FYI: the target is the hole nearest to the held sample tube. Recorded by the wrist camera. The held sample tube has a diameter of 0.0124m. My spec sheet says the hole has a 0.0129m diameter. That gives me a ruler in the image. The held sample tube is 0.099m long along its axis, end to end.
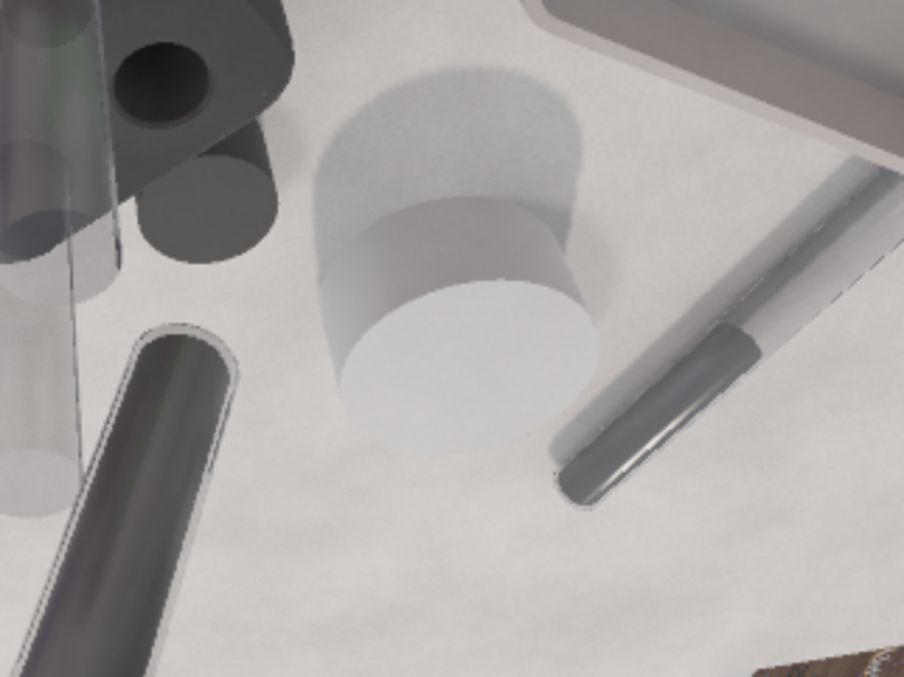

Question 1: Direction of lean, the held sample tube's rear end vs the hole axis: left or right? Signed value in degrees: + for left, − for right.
18

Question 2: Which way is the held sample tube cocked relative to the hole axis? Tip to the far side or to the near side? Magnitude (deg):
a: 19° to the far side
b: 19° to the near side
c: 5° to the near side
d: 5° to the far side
d

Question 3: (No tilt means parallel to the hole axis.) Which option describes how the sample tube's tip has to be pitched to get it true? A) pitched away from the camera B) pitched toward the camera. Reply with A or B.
B

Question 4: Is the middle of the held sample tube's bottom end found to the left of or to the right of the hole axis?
left

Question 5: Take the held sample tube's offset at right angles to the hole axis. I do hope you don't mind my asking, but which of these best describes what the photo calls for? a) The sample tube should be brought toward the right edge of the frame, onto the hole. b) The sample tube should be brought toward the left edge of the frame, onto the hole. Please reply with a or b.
a

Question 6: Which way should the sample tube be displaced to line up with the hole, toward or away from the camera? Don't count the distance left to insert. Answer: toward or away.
toward

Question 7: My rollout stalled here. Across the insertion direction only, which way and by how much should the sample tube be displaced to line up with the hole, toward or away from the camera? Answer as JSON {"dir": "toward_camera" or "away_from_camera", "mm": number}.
{"dir": "toward_camera", "mm": 5}
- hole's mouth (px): (161, 86)
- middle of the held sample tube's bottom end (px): (186, 360)
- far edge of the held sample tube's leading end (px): (190, 396)
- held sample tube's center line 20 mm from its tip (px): (143, 493)
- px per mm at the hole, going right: 7.6
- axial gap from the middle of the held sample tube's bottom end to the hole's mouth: 45 mm
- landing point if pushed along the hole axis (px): (154, 117)
